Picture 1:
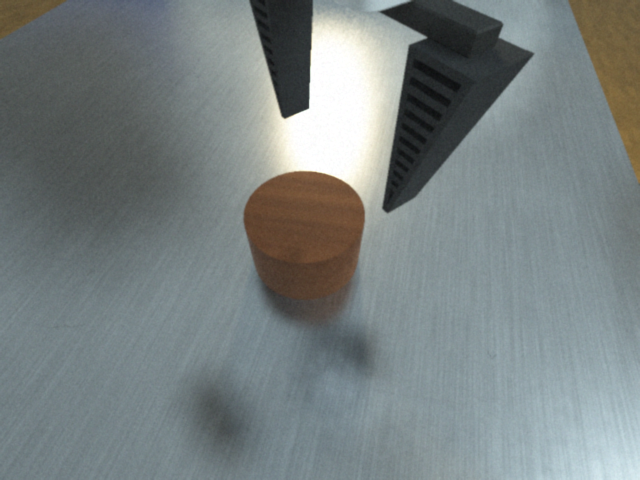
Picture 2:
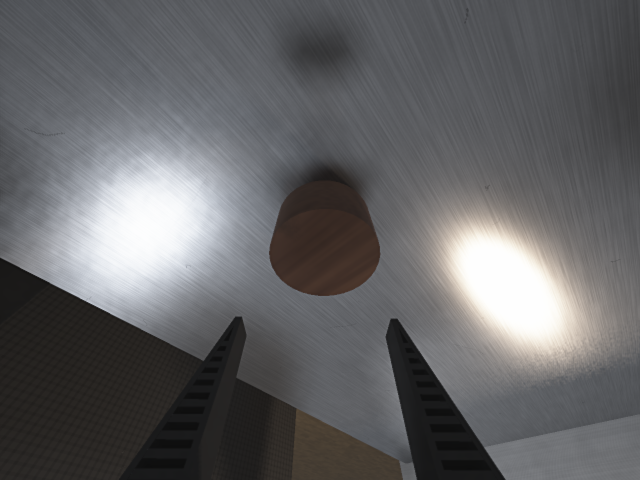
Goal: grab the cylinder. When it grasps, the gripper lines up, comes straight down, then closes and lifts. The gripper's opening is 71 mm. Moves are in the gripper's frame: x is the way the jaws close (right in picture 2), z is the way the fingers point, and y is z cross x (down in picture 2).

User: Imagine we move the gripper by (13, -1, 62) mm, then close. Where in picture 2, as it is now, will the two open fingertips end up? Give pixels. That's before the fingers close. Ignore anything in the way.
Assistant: (285, 249) and (387, 250)

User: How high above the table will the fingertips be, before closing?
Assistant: 6 mm

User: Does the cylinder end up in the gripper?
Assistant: No.
